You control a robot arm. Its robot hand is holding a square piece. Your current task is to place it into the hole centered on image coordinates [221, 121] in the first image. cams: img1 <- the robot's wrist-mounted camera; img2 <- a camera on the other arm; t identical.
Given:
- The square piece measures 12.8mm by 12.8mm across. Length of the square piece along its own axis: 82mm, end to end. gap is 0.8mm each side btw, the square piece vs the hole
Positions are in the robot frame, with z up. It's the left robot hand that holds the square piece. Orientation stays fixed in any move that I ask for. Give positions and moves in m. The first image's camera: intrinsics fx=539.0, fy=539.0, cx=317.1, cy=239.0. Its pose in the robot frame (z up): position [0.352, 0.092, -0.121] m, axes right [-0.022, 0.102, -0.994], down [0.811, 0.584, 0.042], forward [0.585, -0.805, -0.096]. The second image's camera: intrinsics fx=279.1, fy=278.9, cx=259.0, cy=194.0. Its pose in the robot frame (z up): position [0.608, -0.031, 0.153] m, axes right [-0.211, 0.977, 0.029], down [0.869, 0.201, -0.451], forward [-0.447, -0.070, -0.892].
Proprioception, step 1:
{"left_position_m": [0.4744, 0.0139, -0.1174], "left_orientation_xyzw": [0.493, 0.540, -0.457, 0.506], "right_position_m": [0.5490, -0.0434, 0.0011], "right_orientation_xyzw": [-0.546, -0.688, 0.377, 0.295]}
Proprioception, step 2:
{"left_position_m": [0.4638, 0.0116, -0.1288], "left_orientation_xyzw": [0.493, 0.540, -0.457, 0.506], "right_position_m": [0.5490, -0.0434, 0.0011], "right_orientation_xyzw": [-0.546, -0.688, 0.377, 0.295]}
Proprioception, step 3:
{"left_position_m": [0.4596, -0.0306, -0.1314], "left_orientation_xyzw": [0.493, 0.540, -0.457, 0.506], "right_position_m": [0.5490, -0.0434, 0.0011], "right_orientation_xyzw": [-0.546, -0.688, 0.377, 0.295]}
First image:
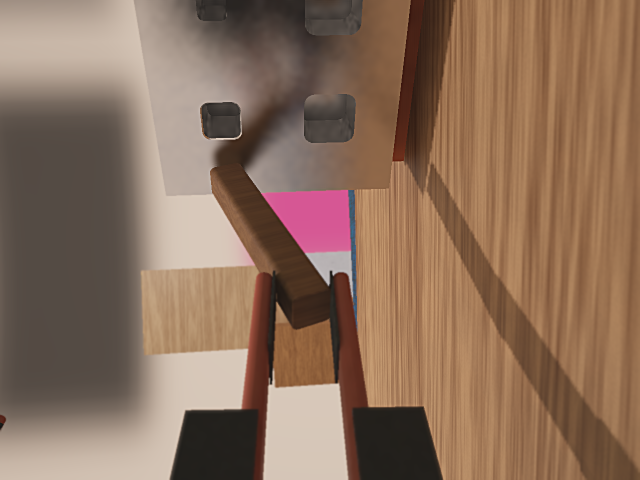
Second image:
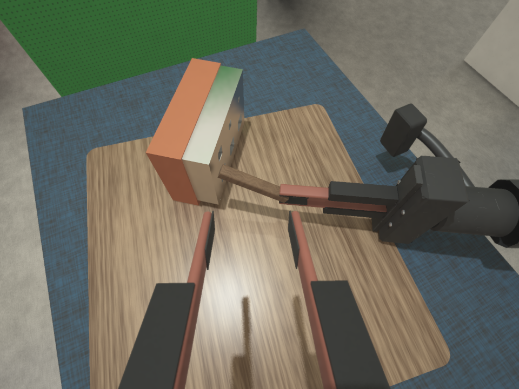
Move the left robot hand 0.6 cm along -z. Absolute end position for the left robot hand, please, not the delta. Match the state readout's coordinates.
[0.4596, -0.0306, -0.1374]
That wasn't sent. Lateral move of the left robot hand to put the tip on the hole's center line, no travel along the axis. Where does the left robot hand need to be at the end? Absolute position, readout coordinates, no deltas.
[0.4377, -0.0306, -0.1310]
